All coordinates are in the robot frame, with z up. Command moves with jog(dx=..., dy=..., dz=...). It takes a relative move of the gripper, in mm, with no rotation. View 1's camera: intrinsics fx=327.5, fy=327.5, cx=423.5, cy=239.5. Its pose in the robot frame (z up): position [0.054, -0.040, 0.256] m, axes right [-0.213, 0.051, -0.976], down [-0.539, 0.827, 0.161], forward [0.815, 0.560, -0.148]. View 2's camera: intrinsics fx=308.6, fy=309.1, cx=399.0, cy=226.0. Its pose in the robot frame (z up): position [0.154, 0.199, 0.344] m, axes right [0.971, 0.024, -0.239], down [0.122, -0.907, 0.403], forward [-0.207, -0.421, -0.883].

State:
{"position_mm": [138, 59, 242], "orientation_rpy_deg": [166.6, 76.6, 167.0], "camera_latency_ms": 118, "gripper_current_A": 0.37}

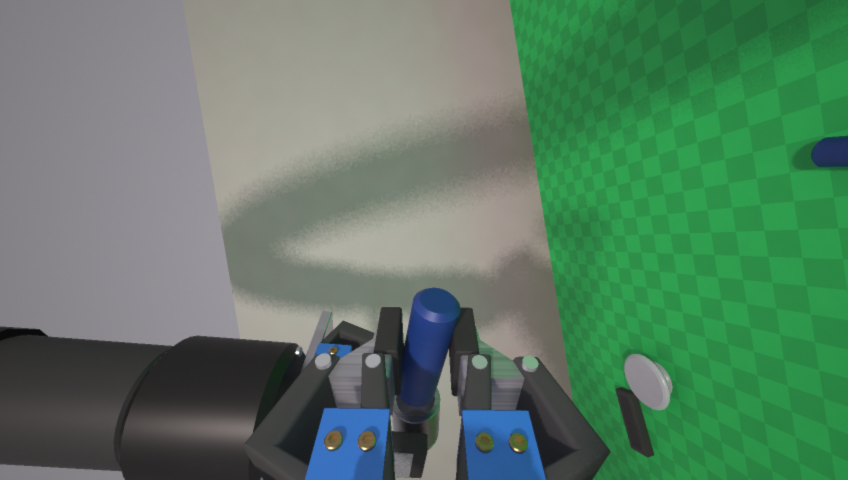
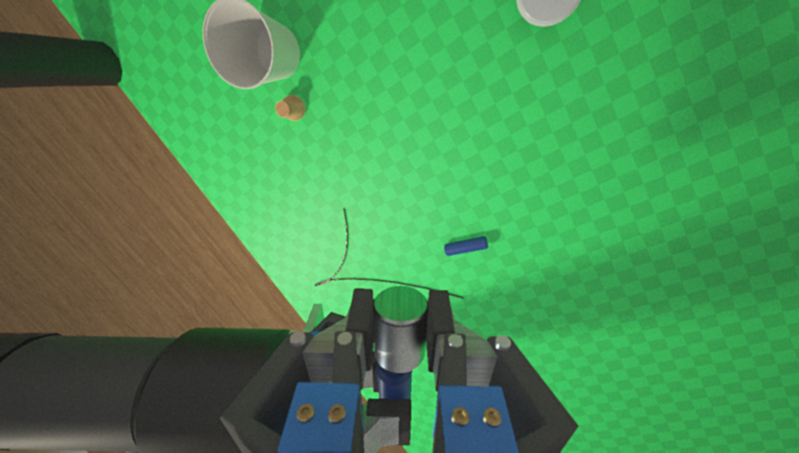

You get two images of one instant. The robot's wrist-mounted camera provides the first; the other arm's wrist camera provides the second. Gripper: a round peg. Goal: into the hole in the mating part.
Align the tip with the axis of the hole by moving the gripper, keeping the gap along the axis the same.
jog(dx=2, dy=0, dz=0)
